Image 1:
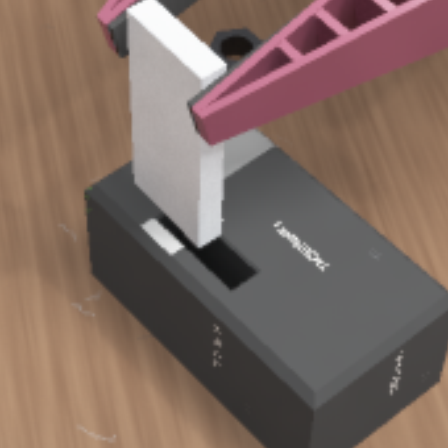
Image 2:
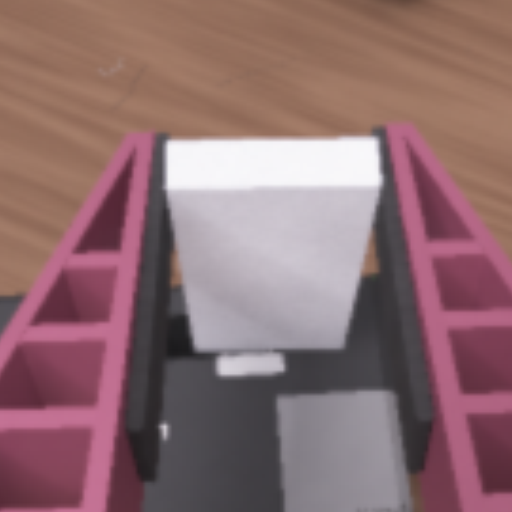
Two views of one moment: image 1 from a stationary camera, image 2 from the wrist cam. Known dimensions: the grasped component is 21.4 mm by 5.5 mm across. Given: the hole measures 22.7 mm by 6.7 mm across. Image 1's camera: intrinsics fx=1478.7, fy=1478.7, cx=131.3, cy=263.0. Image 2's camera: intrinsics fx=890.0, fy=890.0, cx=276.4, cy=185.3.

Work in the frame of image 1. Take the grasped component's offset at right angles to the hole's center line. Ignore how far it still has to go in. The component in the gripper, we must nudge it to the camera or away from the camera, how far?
To the camera, 8 mm.
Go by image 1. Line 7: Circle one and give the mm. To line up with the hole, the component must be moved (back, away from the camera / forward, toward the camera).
Forward, toward the camera, 8 mm
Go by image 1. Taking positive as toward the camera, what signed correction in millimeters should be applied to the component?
+8 mm
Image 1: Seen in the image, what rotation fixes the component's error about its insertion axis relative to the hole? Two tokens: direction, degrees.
anticlockwise 2.6
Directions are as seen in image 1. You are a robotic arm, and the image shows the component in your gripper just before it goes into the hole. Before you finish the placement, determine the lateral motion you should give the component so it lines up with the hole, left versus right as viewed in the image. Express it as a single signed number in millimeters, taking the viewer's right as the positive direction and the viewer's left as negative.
+6 mm
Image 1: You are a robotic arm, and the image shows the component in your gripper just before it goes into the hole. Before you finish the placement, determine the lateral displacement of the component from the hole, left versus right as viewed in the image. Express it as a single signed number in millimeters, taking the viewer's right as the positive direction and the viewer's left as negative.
-6 mm
